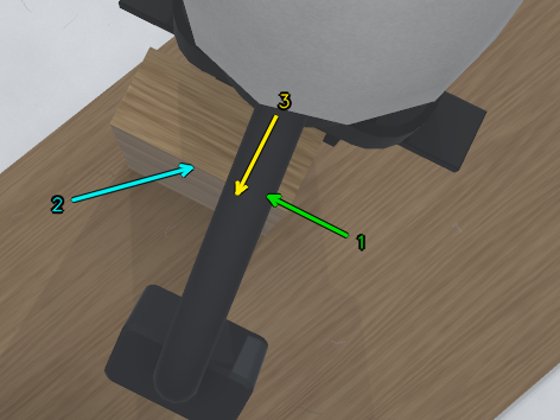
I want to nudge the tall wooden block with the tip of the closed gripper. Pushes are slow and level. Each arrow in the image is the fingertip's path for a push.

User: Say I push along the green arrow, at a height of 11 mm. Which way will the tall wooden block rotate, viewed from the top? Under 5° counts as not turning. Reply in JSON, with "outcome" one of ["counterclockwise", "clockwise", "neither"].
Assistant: {"outcome": "neither"}

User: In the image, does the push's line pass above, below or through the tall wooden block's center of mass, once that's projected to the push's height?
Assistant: Through it

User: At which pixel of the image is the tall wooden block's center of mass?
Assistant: (214, 153)

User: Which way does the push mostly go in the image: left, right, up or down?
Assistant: left

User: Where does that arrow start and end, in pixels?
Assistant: From (346, 235) to (269, 196)
